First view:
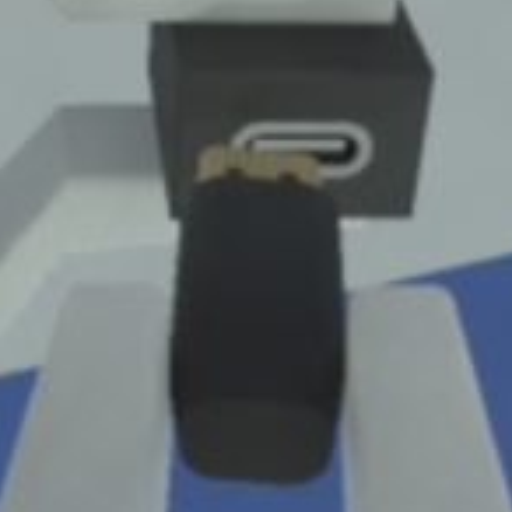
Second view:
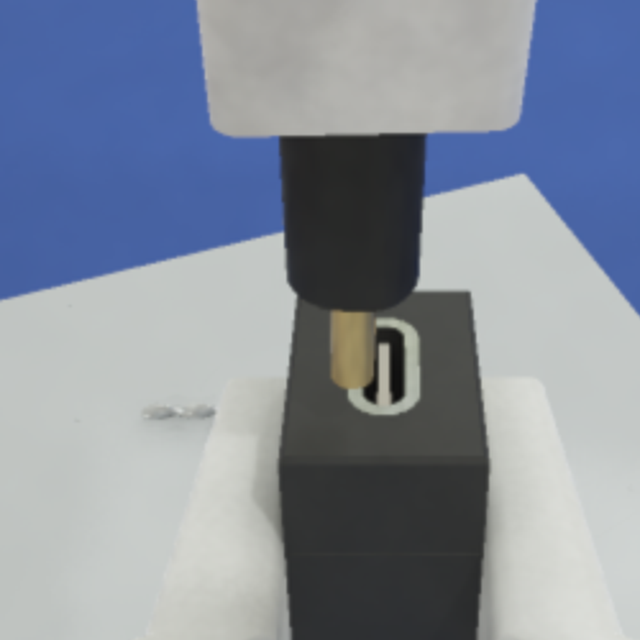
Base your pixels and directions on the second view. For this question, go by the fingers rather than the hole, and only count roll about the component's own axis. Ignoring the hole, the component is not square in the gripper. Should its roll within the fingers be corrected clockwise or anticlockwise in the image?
Anticlockwise
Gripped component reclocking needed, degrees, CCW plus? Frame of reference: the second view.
+5.5°
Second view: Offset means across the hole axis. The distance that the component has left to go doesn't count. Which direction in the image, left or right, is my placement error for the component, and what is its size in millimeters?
Left, 2 mm
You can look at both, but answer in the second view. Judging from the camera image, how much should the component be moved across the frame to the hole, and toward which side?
2 mm toward the right
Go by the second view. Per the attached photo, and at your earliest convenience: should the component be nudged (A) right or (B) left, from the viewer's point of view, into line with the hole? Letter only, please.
A
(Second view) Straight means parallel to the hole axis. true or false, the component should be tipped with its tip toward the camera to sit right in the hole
true
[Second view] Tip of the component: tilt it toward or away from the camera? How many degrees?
Toward, 7.9°
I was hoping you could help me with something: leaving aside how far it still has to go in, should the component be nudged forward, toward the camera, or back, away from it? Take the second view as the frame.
back
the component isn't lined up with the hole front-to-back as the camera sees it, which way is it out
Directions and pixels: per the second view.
forward, toward the camera
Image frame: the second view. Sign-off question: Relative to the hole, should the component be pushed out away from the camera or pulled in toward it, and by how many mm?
Out away from the camera, 4 mm
